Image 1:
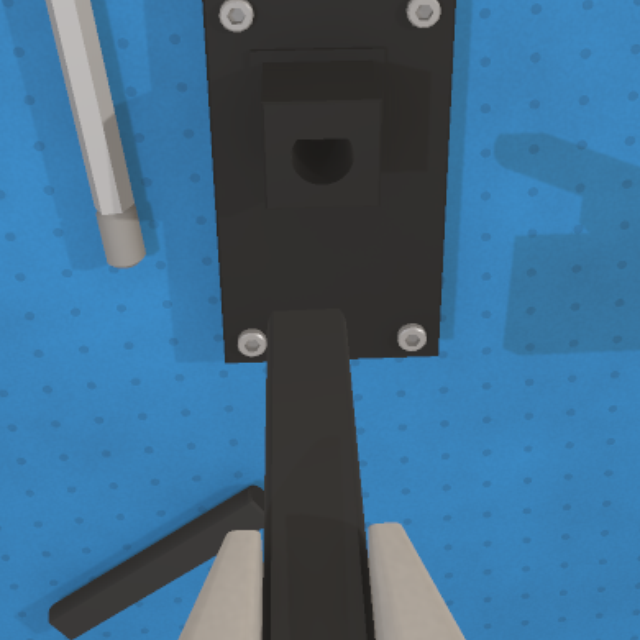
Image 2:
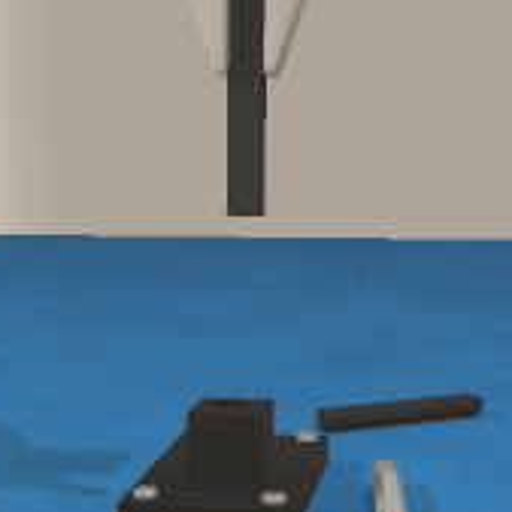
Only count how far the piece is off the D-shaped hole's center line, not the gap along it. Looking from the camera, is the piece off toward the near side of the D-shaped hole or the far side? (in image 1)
Near side
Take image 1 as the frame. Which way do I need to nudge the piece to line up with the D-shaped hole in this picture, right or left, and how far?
Right, 3.6 mm
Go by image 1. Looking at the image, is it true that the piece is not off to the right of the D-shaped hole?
Yes
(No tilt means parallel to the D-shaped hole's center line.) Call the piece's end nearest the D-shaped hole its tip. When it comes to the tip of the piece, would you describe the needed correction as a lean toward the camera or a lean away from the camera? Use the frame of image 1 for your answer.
Away
